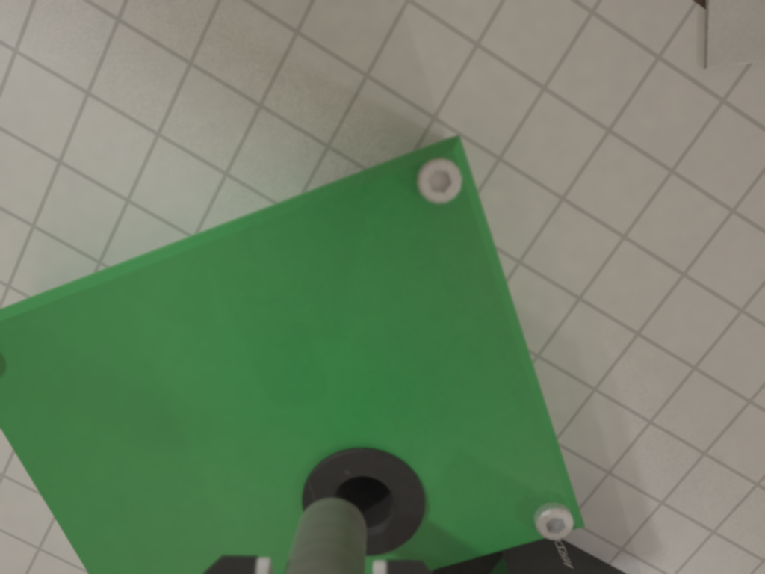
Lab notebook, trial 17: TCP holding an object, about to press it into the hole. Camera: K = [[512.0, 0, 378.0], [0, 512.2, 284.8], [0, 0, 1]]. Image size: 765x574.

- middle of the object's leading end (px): [331, 531]
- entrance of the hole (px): [363, 505]
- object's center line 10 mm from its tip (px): [325, 568]
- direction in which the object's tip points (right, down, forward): [0.00, -0.03, 1.00]
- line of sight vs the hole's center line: 38°
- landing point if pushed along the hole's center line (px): [339, 485]
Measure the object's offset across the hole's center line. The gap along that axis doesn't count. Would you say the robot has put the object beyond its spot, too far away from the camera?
No
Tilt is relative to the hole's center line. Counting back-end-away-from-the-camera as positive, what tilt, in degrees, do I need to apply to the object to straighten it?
13 degrees
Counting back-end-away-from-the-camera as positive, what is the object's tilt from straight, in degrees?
-13 degrees
